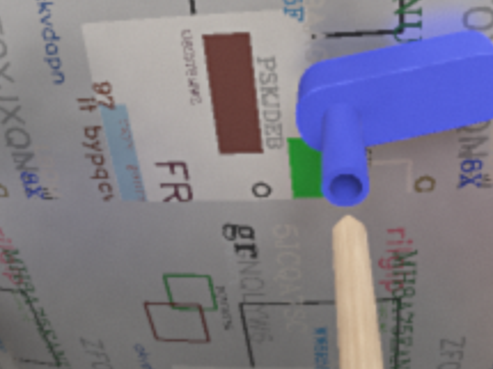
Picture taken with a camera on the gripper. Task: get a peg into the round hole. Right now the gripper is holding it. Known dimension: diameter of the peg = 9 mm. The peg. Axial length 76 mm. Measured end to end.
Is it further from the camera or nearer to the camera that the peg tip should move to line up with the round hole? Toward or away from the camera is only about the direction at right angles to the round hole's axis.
nearer

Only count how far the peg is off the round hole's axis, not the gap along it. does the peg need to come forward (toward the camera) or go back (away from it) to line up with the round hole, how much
forward, 4.3 mm

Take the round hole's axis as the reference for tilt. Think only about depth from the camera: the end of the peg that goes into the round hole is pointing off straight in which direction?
Toward the camera

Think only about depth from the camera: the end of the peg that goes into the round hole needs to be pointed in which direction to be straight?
Away from the camera

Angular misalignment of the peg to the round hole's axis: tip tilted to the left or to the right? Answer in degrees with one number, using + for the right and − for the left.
-2

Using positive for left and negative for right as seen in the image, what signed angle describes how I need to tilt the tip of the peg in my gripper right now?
-2°

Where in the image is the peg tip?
(347, 219)

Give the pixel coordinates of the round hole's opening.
(345, 187)

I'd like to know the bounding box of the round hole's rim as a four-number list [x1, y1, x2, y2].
[329, 173, 362, 200]

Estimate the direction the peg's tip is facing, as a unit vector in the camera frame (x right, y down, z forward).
[0.00, -0.43, 0.90]

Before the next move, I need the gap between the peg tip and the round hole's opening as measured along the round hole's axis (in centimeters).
0.93

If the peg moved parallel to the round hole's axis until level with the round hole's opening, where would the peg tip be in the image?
(346, 199)
